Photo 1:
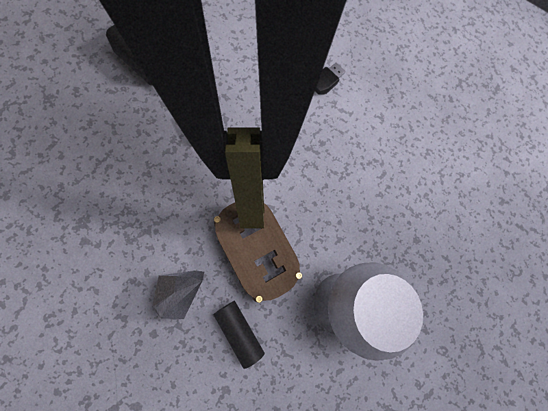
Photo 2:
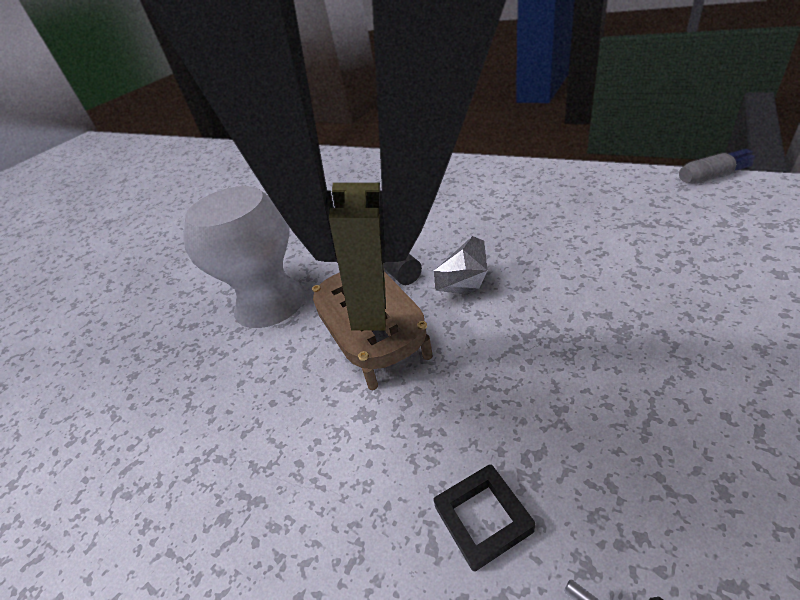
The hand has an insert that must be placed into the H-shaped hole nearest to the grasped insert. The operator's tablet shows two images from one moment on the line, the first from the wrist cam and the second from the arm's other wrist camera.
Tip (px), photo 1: (252, 218)
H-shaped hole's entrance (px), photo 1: (247, 223)
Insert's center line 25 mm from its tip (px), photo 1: (250, 197)
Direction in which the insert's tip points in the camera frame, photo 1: [0.00, 0.52, 0.85]
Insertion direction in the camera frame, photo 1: [-0.16, 0.24, 0.96]
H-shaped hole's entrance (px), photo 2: (378, 328)
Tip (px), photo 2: (368, 315)
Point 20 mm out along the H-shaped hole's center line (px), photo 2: (370, 296)
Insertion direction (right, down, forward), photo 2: [0.16, 0.74, 0.65]
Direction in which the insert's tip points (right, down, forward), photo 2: [0.00, 0.52, 0.85]
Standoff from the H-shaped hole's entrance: 10.1 mm
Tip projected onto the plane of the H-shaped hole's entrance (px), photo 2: (373, 331)
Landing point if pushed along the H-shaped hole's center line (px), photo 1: (251, 221)
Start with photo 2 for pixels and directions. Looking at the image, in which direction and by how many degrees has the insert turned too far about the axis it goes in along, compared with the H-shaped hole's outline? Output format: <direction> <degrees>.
clockwise 30.6
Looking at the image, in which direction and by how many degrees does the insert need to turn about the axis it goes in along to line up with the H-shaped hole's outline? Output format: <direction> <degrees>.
counterclockwise 30.6
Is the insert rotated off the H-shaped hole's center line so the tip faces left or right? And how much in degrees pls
4.6° left
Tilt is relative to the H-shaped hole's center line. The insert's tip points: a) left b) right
a
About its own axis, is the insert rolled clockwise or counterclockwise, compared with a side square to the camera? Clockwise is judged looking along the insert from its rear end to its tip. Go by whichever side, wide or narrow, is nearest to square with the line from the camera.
Clockwise
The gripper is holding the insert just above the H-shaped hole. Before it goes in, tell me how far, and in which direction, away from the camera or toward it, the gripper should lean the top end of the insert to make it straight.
18.9 degrees, away from the camera
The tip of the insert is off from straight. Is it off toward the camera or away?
away
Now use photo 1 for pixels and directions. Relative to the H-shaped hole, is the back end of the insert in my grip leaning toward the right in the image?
No
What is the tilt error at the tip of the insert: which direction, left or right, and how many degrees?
Right, 8.6°
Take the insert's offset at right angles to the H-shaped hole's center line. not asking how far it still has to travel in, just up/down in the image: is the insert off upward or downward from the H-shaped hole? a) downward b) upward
b
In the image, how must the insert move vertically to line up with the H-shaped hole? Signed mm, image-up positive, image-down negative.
-1.6 mm
